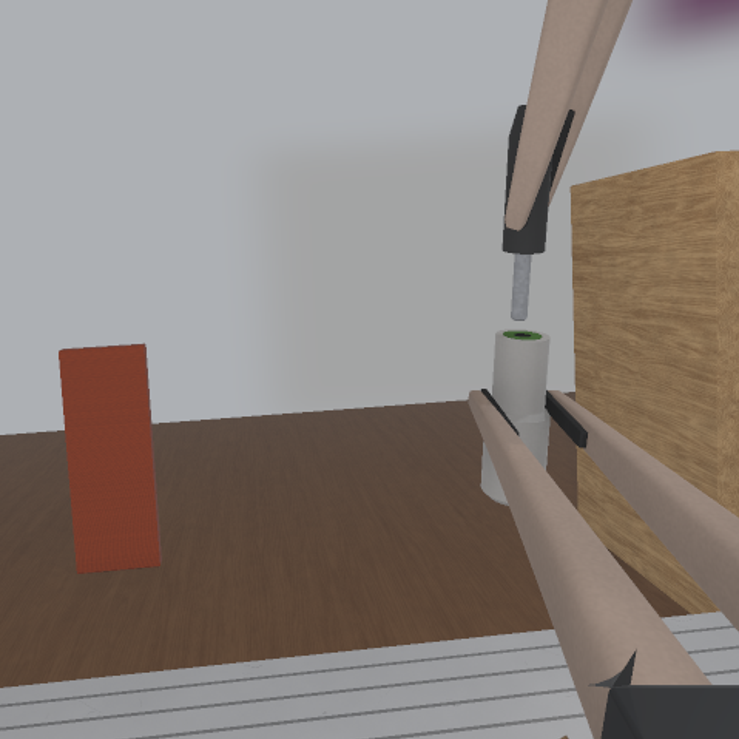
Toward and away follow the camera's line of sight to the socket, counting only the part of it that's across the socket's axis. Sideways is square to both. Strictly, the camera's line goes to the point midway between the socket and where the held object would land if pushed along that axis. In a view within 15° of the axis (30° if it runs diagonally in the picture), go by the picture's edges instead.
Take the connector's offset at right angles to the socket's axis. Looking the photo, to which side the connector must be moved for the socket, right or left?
Right

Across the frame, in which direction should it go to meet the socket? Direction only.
right
